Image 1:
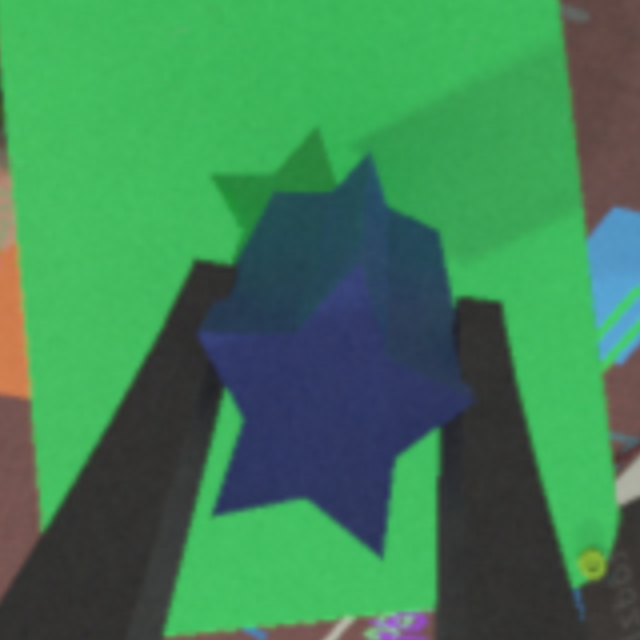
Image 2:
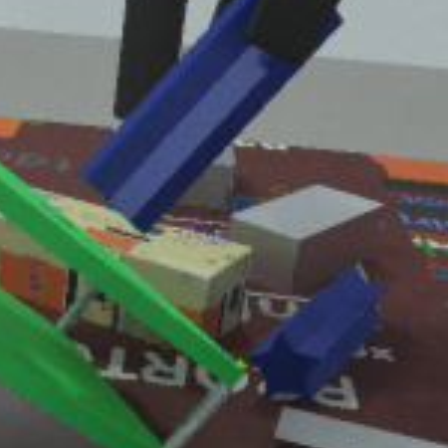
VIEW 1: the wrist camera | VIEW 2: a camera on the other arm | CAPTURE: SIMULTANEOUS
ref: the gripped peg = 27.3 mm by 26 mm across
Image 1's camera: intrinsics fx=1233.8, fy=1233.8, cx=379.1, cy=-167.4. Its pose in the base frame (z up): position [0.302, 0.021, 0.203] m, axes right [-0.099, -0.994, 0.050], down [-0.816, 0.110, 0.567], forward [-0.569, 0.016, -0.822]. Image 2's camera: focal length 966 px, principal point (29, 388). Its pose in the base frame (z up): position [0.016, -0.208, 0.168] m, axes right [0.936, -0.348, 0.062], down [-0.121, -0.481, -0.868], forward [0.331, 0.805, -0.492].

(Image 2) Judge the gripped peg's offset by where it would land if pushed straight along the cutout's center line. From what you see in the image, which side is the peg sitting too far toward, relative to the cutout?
The right

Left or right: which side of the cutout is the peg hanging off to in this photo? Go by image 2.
right

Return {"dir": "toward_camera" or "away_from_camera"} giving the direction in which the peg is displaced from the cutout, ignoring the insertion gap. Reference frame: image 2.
{"dir": "toward_camera"}

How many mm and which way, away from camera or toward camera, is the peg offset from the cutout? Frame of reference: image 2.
8.3 mm toward the camera.

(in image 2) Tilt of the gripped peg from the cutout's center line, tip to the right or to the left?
left
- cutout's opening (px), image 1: (296, 225)
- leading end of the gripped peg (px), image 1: (350, 238)
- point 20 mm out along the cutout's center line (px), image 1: (285, 259)
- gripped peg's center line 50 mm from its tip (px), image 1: (337, 324)
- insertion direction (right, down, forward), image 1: [0.02, 0.06, 1.00]
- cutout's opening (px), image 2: (69, 225)
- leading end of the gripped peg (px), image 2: (109, 203)
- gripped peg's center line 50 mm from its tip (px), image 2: (231, 70)
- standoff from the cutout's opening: 12.4 mm
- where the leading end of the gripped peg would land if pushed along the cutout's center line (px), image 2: (82, 237)
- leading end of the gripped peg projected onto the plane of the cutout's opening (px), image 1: (353, 218)
